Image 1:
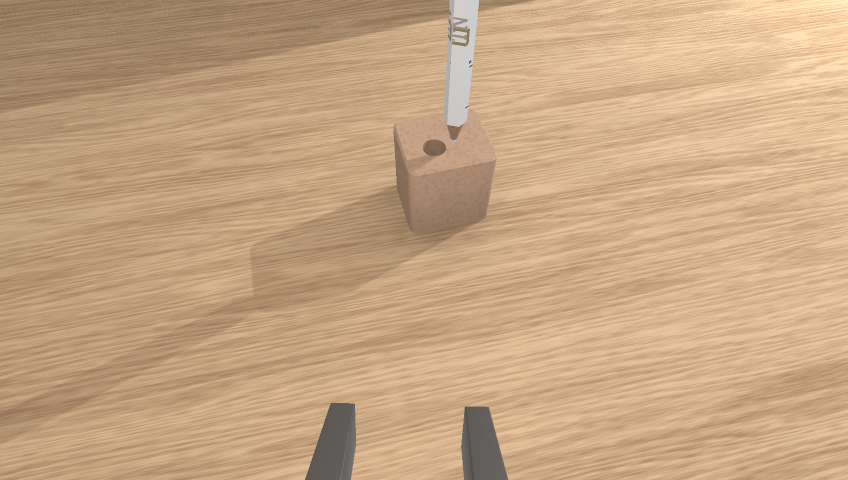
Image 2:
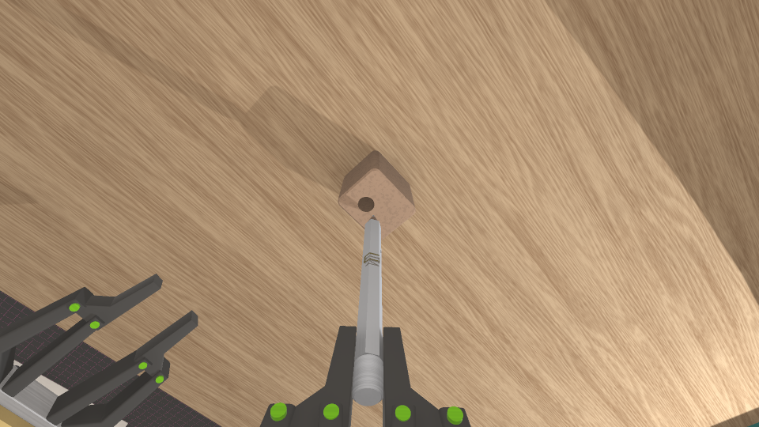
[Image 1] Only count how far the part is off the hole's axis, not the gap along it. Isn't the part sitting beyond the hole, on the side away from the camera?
Yes

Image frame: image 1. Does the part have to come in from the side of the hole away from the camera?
Yes

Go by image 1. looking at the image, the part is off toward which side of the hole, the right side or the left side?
the right side

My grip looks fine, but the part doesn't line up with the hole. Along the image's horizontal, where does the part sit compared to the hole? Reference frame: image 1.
To the right of it.
